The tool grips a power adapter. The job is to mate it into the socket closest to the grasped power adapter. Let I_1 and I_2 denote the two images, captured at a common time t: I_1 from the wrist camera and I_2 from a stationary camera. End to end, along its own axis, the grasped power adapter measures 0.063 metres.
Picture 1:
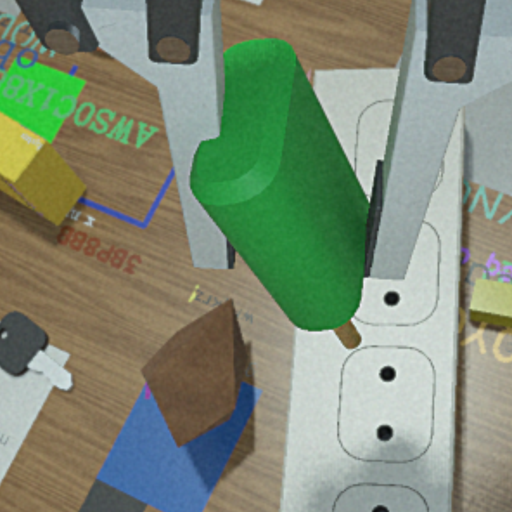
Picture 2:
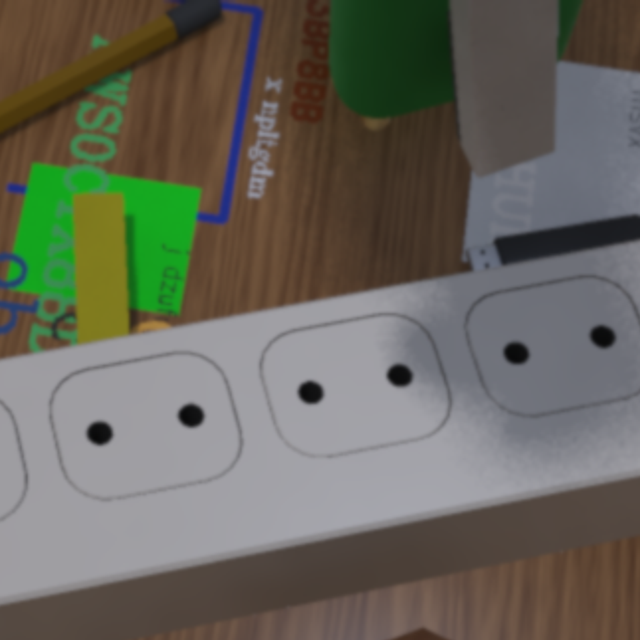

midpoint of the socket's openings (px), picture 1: [386, 403]
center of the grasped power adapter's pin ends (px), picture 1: [356, 302]
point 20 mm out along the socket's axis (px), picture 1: [381, 387]
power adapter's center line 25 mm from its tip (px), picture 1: [318, 239]
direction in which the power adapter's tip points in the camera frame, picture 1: [0.34, 0.42, 0.84]
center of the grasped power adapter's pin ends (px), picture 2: [436, 101]
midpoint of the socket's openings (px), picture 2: [355, 384]
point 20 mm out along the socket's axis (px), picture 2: [370, 335]
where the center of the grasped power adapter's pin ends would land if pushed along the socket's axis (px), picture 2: [350, 383]
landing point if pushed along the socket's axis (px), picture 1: [387, 400]
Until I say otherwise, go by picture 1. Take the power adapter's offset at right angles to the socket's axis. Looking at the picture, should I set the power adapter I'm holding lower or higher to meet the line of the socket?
lower
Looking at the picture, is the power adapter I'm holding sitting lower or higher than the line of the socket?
higher
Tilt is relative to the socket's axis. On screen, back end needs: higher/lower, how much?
Lower, 11°
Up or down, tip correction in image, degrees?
Up 11°
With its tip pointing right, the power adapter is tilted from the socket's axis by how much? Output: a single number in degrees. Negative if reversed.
11
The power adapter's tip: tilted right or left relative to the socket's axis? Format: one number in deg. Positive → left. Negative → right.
-11
